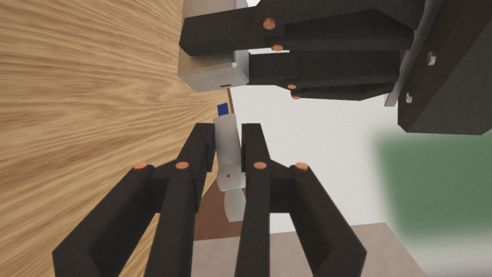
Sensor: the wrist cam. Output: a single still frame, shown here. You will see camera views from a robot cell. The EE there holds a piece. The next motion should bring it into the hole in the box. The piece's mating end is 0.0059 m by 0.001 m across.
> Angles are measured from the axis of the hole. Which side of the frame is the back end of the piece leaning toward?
Right
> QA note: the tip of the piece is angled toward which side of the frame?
Left
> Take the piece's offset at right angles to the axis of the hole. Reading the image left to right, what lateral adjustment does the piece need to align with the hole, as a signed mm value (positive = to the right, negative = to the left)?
+1.7 mm
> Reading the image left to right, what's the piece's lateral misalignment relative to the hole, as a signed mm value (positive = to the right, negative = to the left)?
-1.7 mm
